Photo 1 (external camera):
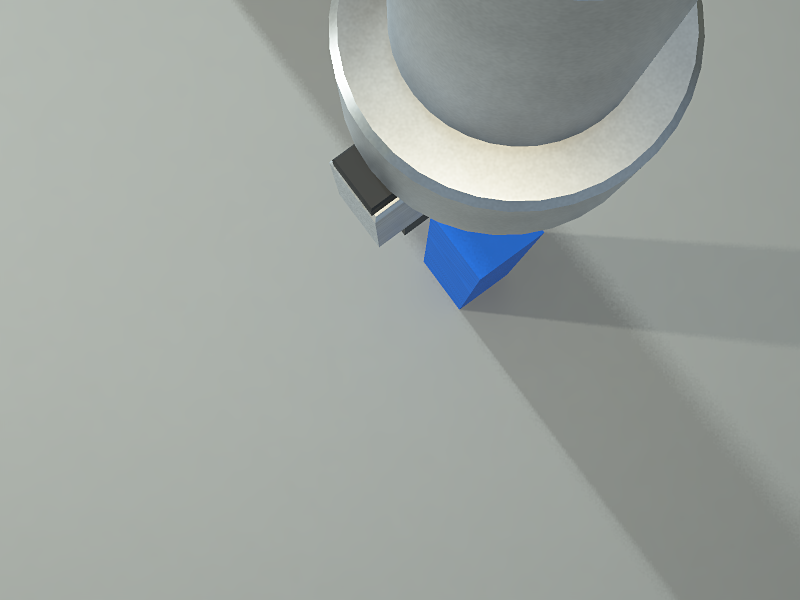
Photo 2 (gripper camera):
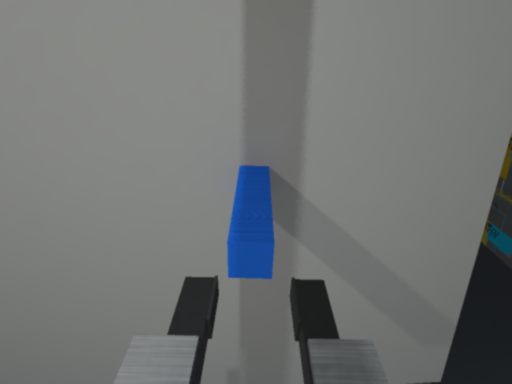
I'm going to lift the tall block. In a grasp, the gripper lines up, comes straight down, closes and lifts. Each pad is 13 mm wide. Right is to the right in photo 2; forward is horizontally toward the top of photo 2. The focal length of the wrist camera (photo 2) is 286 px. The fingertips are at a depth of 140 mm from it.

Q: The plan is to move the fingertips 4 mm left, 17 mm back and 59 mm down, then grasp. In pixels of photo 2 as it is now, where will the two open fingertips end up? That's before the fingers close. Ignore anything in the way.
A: (225, 239) and (276, 240)

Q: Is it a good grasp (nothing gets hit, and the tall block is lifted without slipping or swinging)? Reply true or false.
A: true

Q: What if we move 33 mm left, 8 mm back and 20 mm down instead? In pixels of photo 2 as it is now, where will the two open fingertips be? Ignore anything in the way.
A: (165, 268) and (227, 269)

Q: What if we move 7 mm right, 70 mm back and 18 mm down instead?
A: (239, 343) and (293, 344)
